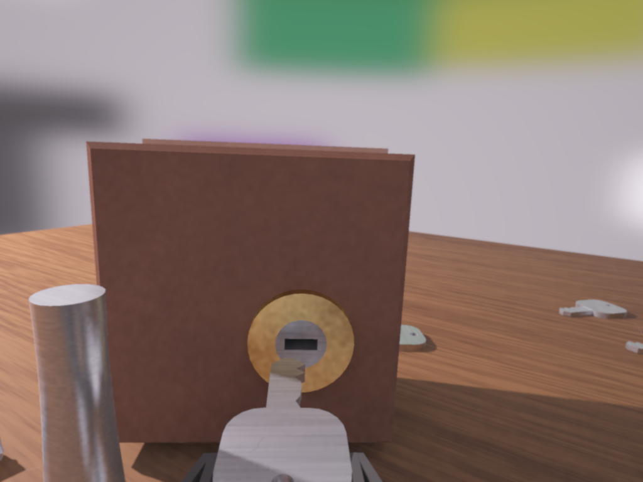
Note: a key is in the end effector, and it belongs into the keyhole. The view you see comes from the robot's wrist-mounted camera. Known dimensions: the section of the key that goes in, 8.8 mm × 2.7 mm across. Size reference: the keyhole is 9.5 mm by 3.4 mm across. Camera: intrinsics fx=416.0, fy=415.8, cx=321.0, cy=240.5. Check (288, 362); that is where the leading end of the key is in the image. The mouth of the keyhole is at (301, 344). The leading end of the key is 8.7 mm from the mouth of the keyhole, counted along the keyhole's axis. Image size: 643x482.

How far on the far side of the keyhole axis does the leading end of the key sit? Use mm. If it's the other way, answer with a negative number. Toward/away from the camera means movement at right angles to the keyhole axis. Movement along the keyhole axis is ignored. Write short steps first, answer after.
Leading end at (288, 362), keyhole at (301, 344)
Gap along the axis ≈ 8.7 mm
Pushed straight in, it lands at (289, 347)
Its miss has a component of 3.2 px to the far side
Scale that way ≈ 3.23 px/mm
Offset = 3.2 / 3.23 = 1.0 mm
=> 1.0
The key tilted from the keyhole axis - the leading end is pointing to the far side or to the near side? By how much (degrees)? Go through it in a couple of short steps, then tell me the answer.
Leading end at (288, 362)
30 mm back along its center line: (284, 447)
If it were straight, that would be at (284, 437)
The difference has a component of 10.1 px to the far side
At about 4.47 px/mm, that's 10.1 / 4.47 = 2.3 mm
Its tail end leans asin(2.3 / 30) = 4° that way, so its leading end points to the near side
=> 4° to the near side
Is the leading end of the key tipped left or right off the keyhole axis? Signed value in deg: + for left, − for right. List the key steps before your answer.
Leading end at (288, 362)
30 mm back along its center line: (284, 447)
If it were straight, that would be at (284, 437)
The difference has a component of 0.0 px left
At about 5.1 px/mm, that's 0.0 / 5.1 = 0.0 mm
Its tail end leans asin(0.0 / 30) = 0° that way
=> 0
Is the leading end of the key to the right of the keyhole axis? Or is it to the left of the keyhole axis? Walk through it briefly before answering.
Leading end at (288, 362), keyhole at (301, 344)
Gap along the axis ≈ 8.7 mm
Pushed straight in, it lands at (289, 347)
Its miss has a component of 11.8 px left
Scale that way ≈ 3.49 px/mm
Offset = 11.8 / 3.49 = 3.4 mm
=> Left
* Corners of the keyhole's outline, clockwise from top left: (284, 338), (317, 339), (317, 350), (284, 349)
